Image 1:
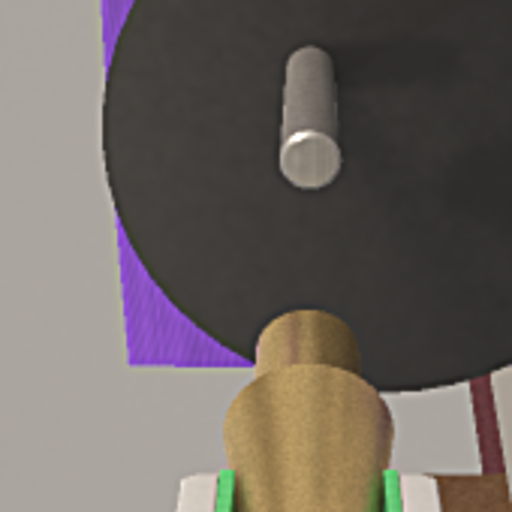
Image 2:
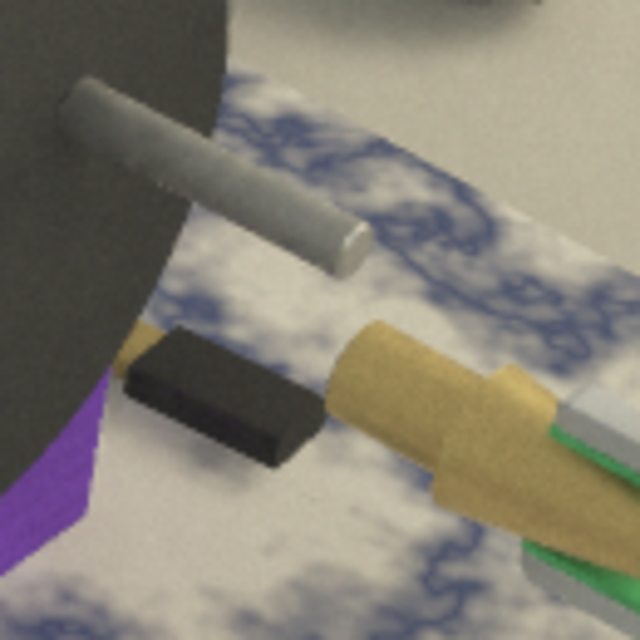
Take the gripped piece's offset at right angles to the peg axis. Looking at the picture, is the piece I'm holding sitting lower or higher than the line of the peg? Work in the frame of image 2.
lower

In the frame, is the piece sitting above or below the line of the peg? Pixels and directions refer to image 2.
Below

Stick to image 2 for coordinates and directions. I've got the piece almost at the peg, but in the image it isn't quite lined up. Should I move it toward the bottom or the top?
top

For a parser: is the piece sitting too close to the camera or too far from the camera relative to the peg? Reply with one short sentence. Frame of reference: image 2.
It is too close to the camera.
